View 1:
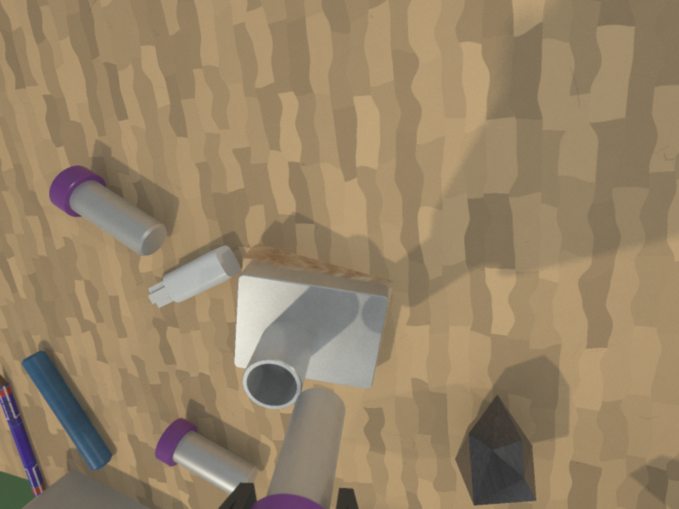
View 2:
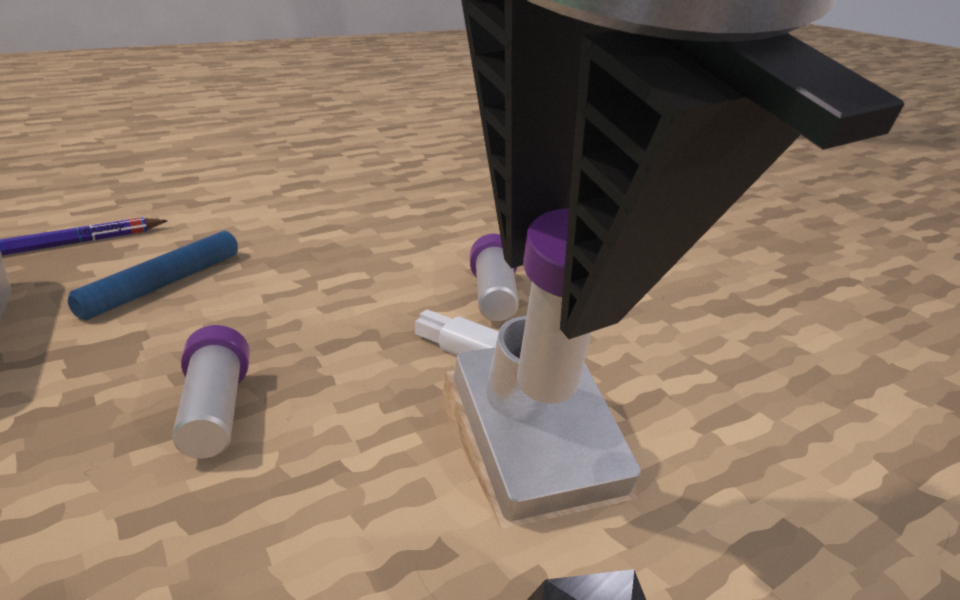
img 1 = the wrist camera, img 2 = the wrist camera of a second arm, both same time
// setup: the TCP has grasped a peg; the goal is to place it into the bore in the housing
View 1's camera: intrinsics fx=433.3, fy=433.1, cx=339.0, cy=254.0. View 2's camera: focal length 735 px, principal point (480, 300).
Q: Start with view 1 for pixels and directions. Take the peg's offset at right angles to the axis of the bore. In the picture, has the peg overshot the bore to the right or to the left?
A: It has overshot to the right.
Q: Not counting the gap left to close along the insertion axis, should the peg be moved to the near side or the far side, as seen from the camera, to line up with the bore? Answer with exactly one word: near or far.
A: near
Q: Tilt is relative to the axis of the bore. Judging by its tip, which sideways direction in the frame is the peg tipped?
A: Right
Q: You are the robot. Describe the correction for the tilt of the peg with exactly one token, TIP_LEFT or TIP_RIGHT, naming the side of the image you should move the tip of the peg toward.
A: TIP_LEFT
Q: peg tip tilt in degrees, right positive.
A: 2
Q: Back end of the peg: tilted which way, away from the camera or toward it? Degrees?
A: Away from the camera, 3°
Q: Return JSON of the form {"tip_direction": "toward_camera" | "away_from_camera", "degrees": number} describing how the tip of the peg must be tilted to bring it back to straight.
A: {"tip_direction": "away_from_camera", "degrees": 3}
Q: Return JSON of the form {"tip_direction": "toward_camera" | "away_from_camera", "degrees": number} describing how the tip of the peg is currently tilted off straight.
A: {"tip_direction": "toward_camera", "degrees": 3}
